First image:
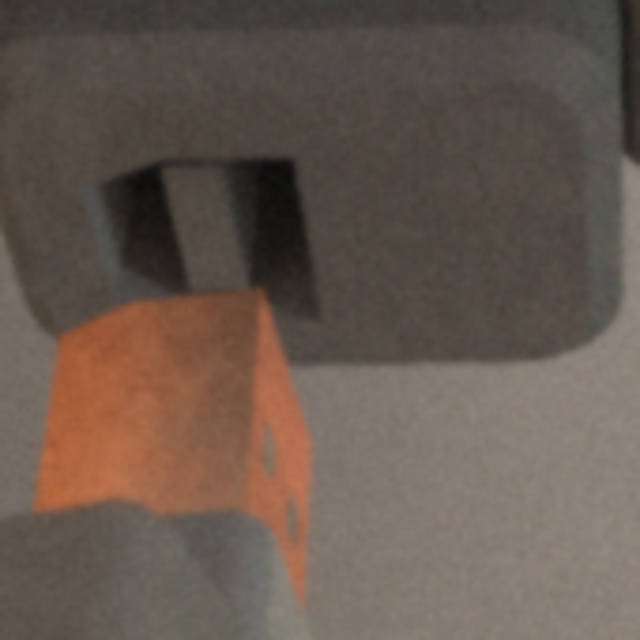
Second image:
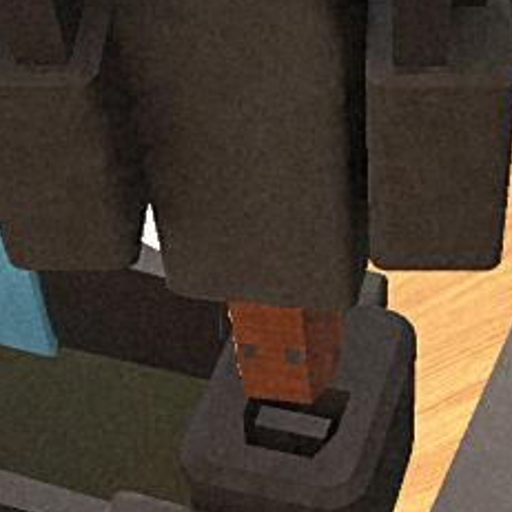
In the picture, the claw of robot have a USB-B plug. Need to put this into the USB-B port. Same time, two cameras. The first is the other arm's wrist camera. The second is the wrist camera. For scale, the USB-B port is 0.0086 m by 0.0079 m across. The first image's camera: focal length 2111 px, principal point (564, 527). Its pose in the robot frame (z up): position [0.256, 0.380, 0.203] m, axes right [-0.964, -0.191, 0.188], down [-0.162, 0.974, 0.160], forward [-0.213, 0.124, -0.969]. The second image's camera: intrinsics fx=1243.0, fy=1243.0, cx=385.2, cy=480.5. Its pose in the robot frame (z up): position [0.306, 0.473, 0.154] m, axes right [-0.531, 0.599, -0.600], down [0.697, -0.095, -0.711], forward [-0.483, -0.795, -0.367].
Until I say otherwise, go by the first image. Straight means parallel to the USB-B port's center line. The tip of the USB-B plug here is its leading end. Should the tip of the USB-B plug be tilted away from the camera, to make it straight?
No

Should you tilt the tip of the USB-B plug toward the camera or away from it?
toward

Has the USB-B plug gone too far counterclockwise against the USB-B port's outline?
Yes

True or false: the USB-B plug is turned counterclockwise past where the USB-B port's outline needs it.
True
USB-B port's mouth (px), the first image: (203, 245)
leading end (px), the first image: (186, 374)
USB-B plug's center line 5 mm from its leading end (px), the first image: (175, 483)
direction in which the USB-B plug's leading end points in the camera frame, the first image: [-0.04, -0.78, 0.62]
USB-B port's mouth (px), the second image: (292, 416)
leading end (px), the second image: (287, 369)
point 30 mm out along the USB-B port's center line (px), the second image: (263, 143)
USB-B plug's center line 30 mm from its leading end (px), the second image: (249, 50)
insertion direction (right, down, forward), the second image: [0.00, 0.57, 0.82]
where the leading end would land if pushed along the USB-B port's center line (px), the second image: (292, 416)
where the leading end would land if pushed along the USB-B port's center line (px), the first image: (204, 246)

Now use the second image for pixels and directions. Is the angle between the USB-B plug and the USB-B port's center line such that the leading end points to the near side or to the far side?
near side

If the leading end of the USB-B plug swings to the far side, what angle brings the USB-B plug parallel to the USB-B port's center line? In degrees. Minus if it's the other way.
3
